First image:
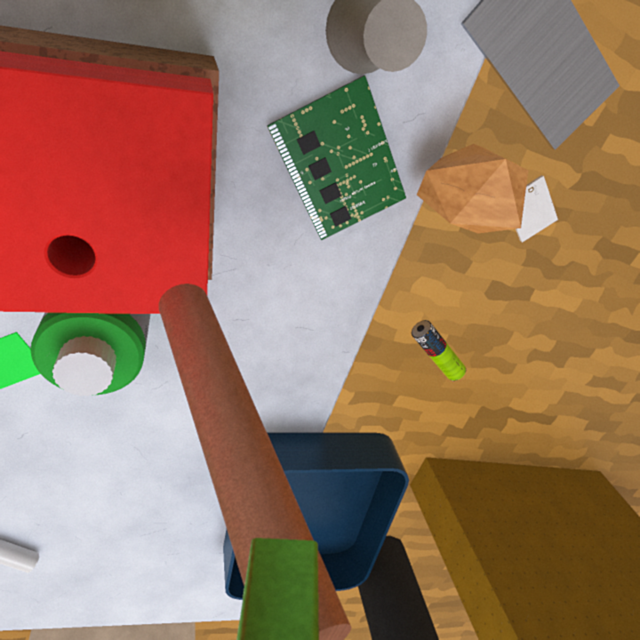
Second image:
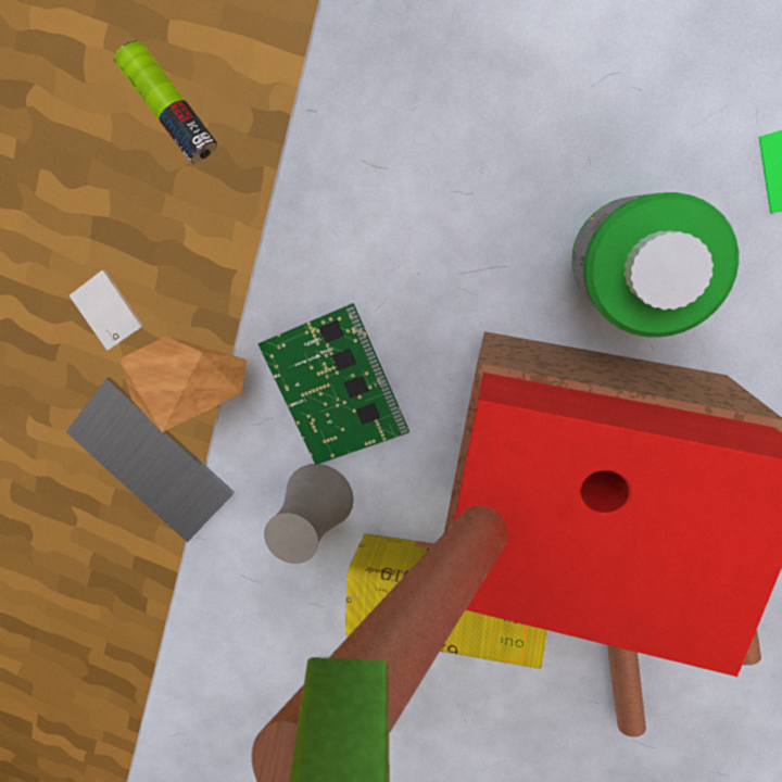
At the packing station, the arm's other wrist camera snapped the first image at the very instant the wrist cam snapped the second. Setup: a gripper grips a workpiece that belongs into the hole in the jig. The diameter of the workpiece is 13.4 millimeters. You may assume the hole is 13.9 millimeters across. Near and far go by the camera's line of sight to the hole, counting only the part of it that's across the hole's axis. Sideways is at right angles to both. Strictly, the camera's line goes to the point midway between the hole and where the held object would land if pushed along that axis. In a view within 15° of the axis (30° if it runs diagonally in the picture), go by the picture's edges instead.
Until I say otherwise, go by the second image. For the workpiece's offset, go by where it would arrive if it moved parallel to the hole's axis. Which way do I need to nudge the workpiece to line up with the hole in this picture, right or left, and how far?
Right, 33.9 mm
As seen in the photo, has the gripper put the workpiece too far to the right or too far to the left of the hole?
It has put it too far to the left.
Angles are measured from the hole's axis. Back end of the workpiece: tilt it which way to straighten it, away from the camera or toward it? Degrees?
Away from the camera, 11°
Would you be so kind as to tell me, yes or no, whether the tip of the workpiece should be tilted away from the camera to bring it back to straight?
No
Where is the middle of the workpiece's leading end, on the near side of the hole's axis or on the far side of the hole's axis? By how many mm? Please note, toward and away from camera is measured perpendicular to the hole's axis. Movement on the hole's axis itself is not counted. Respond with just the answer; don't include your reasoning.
Near side, 8.2 mm
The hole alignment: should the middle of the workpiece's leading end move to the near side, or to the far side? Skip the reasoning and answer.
Far side
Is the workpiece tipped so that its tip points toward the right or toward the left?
Its tip points toward the right.
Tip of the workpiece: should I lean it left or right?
Left.
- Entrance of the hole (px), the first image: (71, 256)
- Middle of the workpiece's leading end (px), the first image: (183, 303)
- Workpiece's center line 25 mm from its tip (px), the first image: (206, 365)
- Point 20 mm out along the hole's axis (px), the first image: (56, 286)
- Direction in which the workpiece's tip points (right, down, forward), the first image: [-0.41, -0.61, 0.68]
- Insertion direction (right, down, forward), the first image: [-0.21, -0.53, 0.82]
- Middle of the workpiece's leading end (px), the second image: (482, 530)
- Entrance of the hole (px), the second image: (605, 492)
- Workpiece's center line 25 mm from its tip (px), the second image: (453, 569)
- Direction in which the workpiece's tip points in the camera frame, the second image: [0.39, -0.12, 0.91]
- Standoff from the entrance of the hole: 33.1 mm
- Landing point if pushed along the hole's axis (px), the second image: (487, 476)
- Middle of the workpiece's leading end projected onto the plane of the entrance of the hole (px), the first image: (185, 253)
